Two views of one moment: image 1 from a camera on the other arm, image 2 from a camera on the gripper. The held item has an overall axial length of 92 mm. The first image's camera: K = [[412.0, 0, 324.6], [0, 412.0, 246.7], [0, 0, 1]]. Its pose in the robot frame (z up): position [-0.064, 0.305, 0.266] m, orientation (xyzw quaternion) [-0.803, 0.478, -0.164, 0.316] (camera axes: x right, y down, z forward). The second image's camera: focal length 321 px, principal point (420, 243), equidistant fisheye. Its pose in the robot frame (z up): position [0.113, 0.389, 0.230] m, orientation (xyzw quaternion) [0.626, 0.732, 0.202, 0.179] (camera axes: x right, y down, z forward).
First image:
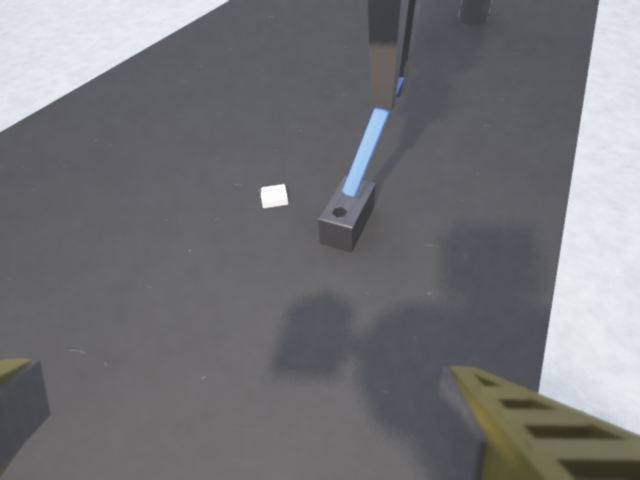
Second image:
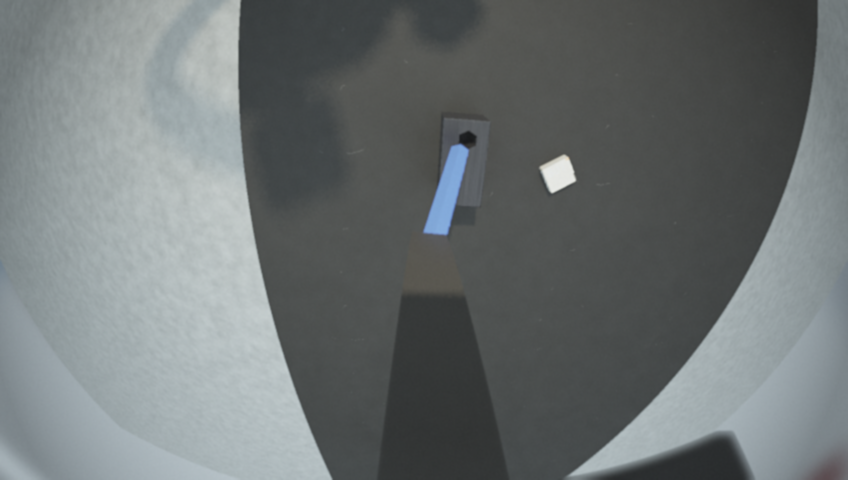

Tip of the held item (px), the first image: (349, 193)
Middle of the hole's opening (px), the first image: (339, 212)
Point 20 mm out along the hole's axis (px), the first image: (339, 193)
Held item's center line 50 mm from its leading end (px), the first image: (372, 133)
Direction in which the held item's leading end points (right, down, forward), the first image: [-0.32, 0.80, 0.52]
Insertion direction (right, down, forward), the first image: [0.04, 0.66, 0.75]
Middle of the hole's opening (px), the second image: (467, 140)
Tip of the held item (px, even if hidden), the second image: (459, 151)
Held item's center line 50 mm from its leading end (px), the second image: (441, 214)
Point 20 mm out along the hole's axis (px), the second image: (472, 147)
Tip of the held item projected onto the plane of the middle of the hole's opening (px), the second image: (456, 143)
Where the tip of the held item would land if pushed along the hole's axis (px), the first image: (348, 212)
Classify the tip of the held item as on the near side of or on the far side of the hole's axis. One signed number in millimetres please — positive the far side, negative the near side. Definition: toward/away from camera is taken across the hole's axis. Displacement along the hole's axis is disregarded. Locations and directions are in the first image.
-0.1
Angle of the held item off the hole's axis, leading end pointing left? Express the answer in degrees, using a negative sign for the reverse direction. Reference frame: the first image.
20
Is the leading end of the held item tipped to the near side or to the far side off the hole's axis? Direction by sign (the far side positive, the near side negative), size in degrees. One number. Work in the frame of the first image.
-16
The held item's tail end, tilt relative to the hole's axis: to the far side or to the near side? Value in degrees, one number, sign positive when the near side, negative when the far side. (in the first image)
-16
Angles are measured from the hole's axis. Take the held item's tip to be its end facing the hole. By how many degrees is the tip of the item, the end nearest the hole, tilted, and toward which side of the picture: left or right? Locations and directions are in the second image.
14° to the right
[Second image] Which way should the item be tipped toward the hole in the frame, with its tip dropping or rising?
dropping
